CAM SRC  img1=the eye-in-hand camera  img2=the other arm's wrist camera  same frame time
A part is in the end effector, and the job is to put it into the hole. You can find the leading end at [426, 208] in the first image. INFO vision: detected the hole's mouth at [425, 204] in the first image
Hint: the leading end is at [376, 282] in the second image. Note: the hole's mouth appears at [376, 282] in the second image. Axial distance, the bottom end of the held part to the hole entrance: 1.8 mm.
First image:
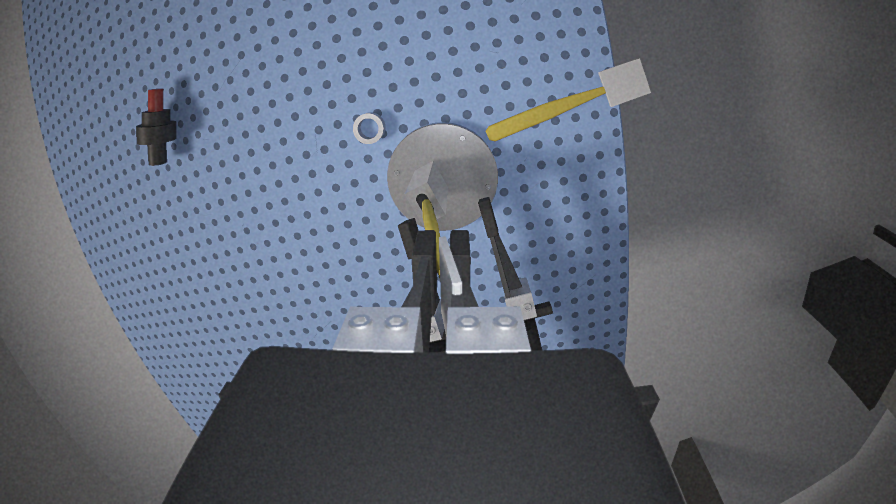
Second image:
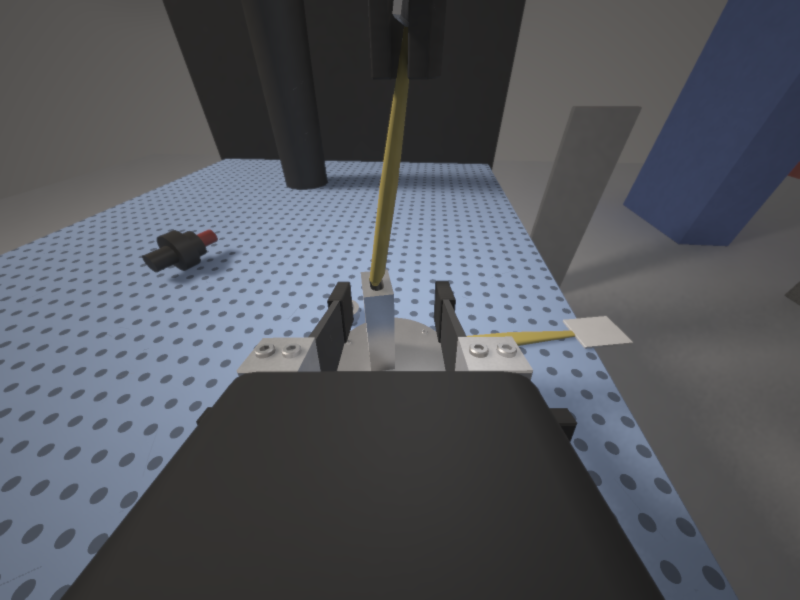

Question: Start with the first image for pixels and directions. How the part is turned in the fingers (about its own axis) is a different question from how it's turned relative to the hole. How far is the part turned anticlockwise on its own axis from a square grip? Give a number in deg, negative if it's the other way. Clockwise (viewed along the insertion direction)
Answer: 0
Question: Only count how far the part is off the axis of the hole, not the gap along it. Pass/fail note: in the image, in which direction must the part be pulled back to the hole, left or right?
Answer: Left
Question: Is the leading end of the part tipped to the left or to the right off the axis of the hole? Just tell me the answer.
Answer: left
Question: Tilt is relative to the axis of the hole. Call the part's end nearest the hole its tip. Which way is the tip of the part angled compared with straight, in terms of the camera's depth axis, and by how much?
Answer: Away from the camera, 7°
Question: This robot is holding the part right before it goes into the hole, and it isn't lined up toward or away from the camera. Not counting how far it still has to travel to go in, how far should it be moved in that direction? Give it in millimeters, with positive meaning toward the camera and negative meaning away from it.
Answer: +1.6 mm
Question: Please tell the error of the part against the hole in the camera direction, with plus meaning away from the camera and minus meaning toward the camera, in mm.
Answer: +1.6 mm
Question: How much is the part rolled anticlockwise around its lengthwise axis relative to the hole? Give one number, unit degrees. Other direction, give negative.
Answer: -27
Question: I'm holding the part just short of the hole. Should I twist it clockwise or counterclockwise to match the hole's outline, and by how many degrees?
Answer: Counterclockwise, 27 degrees.
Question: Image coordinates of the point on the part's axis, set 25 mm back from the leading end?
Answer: [429, 219]
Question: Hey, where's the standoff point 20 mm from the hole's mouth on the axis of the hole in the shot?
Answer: [422, 215]
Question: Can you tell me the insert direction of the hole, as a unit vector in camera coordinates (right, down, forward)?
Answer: [0.02, -0.43, 0.90]
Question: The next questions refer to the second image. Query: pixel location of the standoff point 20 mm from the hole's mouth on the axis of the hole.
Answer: [374, 251]
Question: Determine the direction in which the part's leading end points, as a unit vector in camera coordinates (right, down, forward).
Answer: [-0.15, 0.79, 0.59]
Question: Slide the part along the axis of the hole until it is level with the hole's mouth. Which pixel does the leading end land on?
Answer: [376, 284]
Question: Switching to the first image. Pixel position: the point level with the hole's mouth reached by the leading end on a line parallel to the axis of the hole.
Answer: [426, 207]
